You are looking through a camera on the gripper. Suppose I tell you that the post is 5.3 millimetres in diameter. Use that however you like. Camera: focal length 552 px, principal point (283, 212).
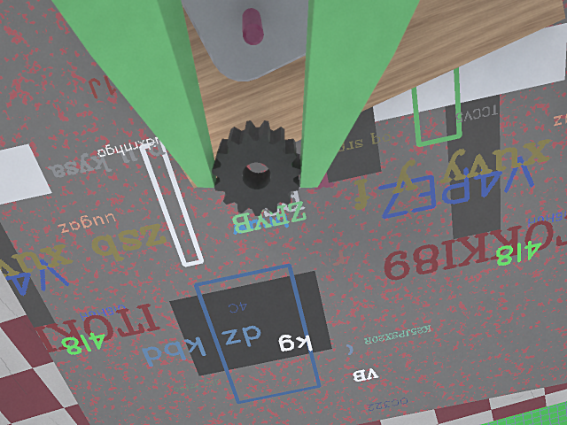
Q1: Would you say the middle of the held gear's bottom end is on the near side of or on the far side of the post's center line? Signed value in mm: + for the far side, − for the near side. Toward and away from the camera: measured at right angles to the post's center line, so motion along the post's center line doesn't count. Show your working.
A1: Leading end at (258, 160), post at (253, 35)
Gap along the axis ≈ 15.2 mm
Pushed straight on, it lands at (256, 137)
Its miss has a component of 101.7 px to the far side
Scale that way ≈ 3.77 px/mm
Offset = 101.7 / 3.77 = 27.0 mm
Final answer: +27.0
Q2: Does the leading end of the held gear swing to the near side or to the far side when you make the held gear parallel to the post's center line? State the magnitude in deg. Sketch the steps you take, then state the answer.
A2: If it were straight, the held gear would be seen about 24° from end-on
It's seen about 21° from end-on
Its tail end leans 24 - 21 = 3° to the near side, so its leading end points to the far side
Final answer: near side, 3°
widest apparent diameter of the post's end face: 15 px
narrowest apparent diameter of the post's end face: 14 px
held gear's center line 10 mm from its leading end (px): (256, 175)
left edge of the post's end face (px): (246, 35)
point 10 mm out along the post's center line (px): (254, 44)
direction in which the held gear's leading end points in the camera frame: [0.00, -0.44, 0.90]
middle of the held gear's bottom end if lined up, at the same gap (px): (254, 49)
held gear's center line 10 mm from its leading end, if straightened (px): (259, 178)
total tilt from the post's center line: 5°
